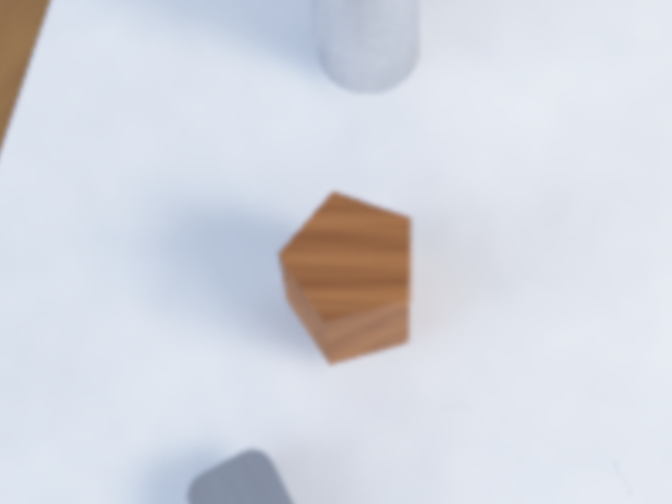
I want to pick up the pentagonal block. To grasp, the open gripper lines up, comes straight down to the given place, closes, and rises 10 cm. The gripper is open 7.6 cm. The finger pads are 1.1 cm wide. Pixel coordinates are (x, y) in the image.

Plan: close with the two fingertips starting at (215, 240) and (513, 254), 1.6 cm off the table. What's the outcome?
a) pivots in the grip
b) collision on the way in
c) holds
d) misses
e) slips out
c
